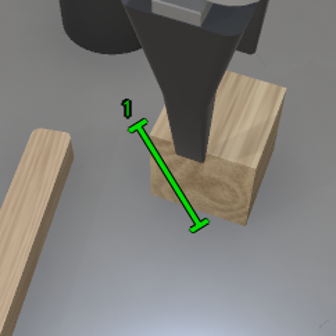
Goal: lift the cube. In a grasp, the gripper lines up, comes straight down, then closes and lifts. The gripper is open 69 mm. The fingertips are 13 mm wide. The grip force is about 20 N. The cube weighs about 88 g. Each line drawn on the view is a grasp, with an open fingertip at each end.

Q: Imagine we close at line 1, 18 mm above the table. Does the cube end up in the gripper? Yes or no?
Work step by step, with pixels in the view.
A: Open fingertips: (137, 125) and (199, 225)
Way in: clear.
The fingers overlap it by 35 mm from their tips.
They meet a corner or a slope.
That's too steep for friction to hold.
Answer: No
